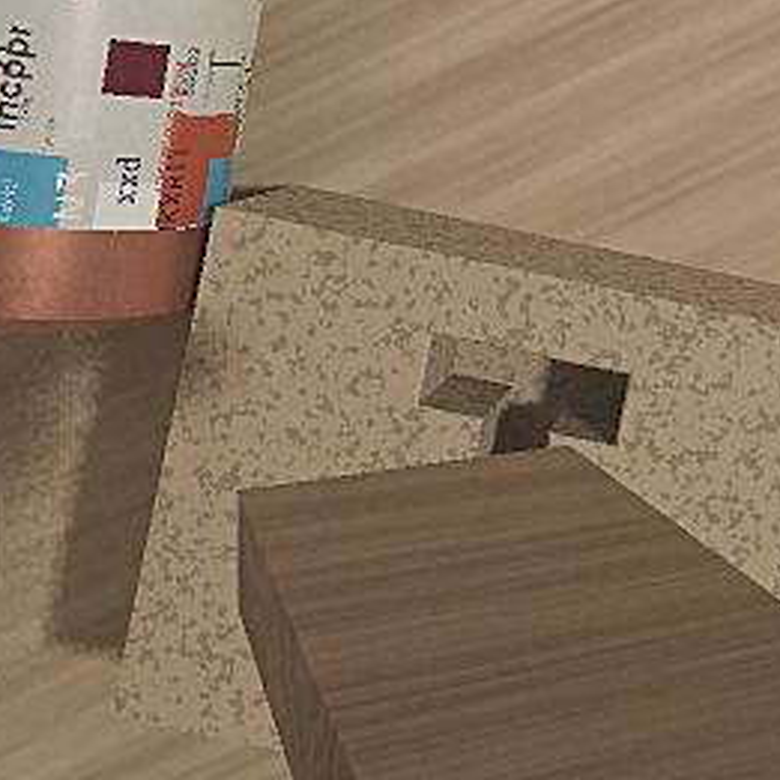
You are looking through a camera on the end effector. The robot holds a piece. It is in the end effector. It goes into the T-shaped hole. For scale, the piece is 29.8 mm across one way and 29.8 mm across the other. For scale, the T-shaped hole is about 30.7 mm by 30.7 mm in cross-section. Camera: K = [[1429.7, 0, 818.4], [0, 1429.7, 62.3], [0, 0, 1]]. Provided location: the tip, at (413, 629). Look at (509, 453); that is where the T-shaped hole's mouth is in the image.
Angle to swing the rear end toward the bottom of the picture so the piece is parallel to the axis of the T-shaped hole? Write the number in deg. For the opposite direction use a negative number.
+1
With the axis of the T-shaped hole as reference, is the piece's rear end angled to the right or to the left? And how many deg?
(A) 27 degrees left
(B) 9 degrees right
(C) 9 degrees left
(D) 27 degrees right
D
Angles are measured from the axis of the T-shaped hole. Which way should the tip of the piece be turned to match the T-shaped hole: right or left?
Right
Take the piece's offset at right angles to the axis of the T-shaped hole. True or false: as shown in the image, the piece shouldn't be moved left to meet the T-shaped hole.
False
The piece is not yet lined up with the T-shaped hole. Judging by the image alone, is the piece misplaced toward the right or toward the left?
Toward the right
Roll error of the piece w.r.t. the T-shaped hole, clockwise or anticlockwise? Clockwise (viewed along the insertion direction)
Anticlockwise
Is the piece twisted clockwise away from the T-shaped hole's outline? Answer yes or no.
No
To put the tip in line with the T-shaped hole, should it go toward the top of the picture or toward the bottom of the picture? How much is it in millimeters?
Down, 8.7 mm
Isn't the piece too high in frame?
Yes
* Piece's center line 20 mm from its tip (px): (467, 715)
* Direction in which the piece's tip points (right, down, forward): [-0.47, 0.01, 0.88]
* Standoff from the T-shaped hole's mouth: 87.5 mm
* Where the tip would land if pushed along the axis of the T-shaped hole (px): (571, 396)
